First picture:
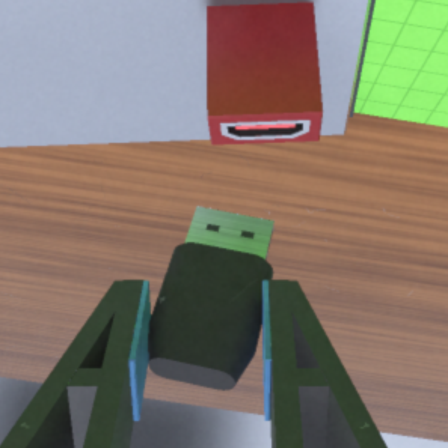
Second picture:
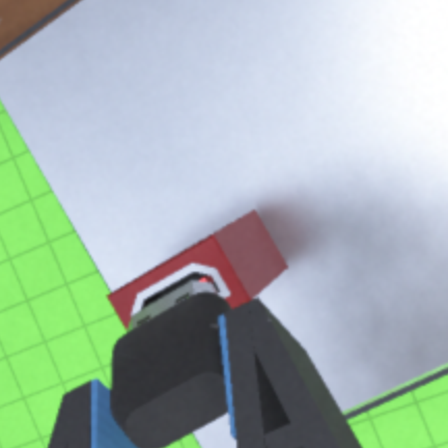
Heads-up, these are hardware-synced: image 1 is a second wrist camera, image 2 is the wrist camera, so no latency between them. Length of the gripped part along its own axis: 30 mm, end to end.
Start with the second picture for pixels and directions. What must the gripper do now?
Swing the gripped part's rear end 21.0° left and 7.9° up in the image, pivoting on its tip. Move the gripped part 5 mm left and 3 mm down in the image. Then guide it straight in.
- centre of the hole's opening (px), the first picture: (265, 130)
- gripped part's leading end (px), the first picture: (235, 220)
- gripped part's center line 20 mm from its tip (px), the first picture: (208, 315)
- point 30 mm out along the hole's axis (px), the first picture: (272, 285)
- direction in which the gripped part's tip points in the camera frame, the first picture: [0.21, -0.67, 0.71]
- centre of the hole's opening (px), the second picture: (176, 298)
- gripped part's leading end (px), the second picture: (170, 309)
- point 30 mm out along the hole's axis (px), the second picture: (103, 350)
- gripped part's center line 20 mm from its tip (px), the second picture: (176, 372)
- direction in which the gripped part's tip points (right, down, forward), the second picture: [0.01, -0.36, 0.93]
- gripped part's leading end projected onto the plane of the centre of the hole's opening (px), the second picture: (208, 282)
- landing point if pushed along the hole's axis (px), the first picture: (233, 131)
